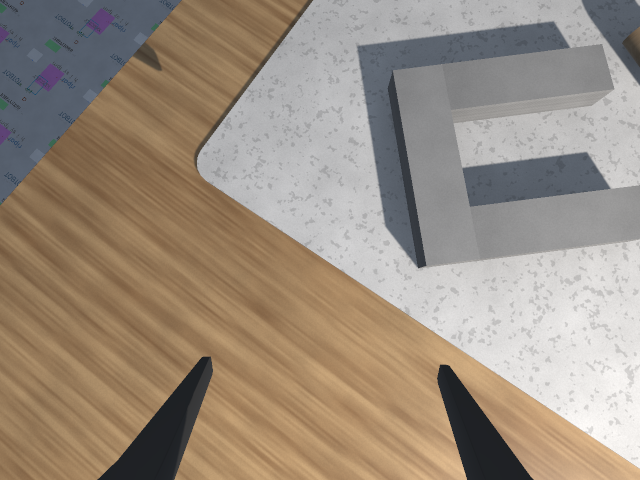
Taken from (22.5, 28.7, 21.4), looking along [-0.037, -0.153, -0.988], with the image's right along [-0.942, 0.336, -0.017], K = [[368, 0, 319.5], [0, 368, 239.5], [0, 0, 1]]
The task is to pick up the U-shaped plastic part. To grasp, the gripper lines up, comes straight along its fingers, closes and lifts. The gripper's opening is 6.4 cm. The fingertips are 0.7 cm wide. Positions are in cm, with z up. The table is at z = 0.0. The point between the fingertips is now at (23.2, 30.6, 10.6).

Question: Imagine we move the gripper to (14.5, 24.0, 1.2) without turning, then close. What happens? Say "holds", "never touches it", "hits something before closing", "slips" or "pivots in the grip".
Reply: holds

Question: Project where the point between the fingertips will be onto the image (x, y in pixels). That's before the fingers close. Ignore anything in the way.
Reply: (429, 170)

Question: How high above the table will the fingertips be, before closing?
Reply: 1.2 cm

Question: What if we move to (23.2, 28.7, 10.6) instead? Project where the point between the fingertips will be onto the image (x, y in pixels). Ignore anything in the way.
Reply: (302, 304)

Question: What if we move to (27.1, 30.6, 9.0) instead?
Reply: (211, 400)

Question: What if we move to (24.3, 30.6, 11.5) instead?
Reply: (281, 389)
